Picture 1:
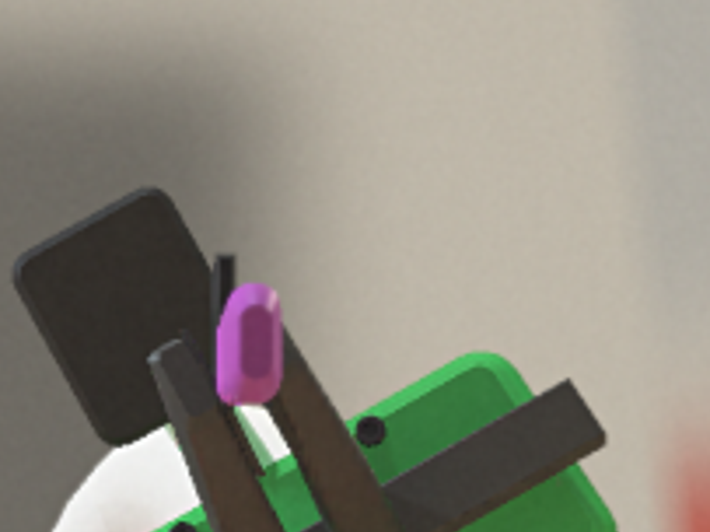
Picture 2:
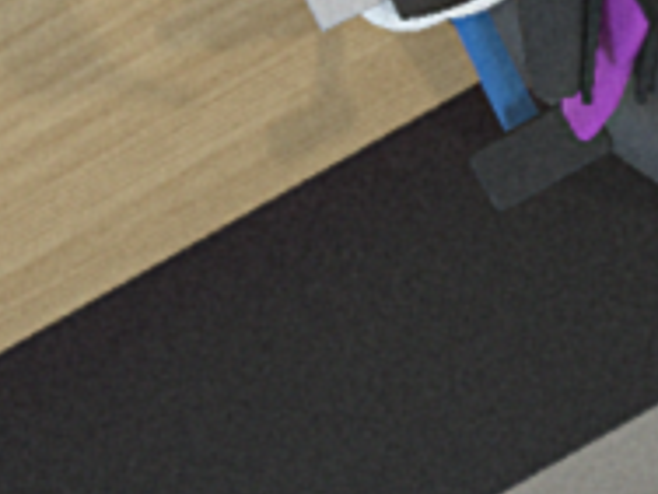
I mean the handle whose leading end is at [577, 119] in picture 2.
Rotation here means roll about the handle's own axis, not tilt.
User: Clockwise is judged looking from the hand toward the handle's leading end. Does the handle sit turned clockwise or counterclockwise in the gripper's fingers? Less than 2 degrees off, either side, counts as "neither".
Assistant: counterclockwise
